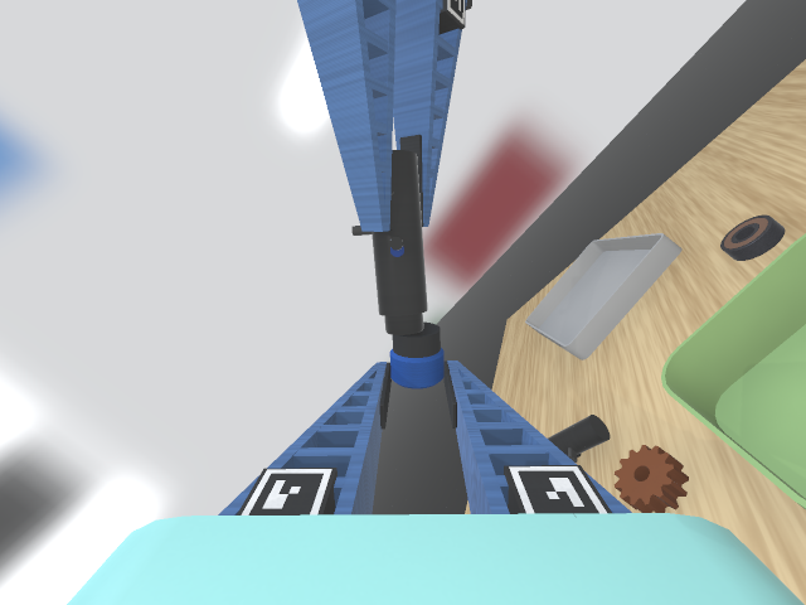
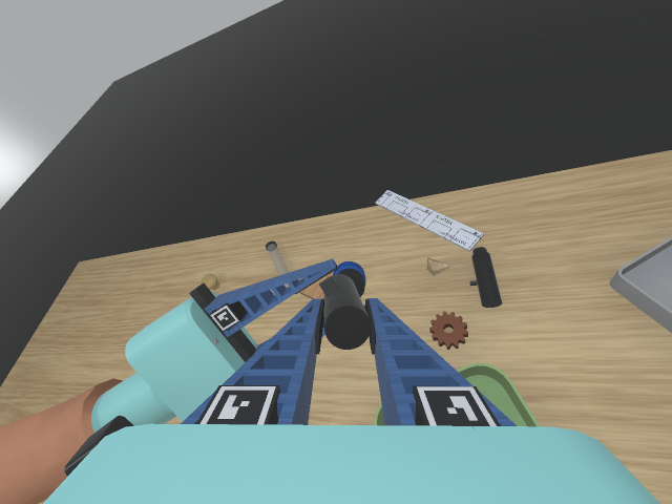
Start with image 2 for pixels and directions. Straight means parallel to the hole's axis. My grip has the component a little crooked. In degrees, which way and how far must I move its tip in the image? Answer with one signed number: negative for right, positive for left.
-4°
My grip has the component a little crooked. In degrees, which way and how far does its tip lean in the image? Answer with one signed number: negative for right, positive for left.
4°
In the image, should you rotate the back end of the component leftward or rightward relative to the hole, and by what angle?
Leftward, 4°
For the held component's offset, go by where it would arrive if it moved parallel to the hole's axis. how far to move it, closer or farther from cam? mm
farther, 1.1 mm
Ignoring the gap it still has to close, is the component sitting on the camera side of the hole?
Yes
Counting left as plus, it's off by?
7.5 mm
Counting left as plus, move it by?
-7.5 mm
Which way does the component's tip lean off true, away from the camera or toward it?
Away
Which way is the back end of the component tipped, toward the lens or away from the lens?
Toward the lens
